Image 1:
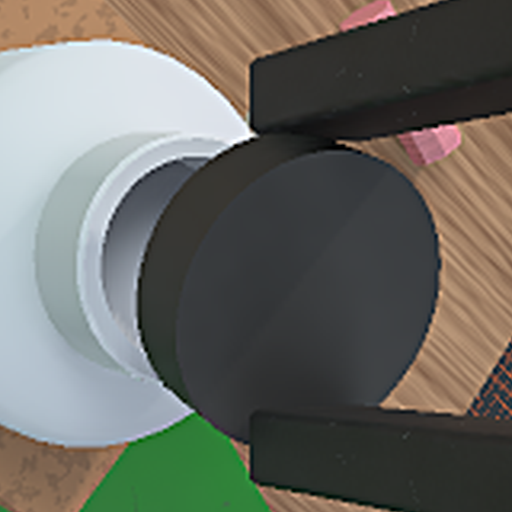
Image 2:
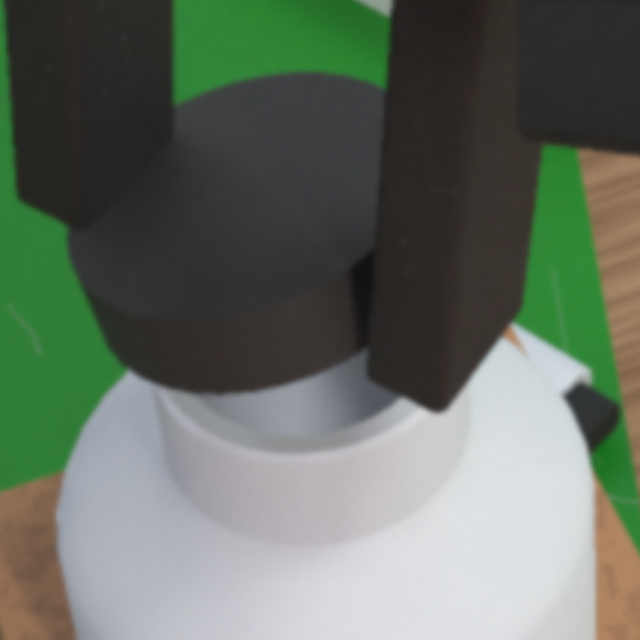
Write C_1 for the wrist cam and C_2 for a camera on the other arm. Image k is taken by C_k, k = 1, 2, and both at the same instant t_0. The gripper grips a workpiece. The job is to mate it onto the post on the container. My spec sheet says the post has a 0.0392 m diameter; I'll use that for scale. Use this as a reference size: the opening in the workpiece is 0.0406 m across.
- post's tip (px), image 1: (196, 262)
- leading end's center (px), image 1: (269, 278)
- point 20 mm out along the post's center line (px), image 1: (267, 274)
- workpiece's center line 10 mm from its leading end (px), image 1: (308, 301)
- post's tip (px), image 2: (306, 333)
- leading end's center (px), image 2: (273, 264)
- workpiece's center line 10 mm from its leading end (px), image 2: (249, 201)
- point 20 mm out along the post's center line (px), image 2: (293, 219)
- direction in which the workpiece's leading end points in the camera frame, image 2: [0.24, 0.80, 0.55]
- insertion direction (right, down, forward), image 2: [0.04, 0.77, 0.64]
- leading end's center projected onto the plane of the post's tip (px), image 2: (283, 350)
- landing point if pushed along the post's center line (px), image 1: (216, 269)
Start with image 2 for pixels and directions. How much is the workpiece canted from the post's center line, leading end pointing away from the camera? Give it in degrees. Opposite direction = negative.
-7
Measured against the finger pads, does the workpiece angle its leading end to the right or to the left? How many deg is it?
right, 20 deg
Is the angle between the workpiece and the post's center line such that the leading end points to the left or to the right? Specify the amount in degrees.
right, 11 deg
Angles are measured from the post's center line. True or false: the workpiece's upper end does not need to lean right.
false
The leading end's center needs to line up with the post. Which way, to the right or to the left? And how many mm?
right, 3 mm
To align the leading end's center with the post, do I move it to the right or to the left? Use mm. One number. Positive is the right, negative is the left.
+3
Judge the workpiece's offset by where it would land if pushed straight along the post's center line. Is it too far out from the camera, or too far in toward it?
Too far in toward the camera, 2 mm.
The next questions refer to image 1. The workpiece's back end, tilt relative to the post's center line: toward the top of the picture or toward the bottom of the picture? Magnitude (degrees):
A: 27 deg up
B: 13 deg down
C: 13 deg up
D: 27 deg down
B
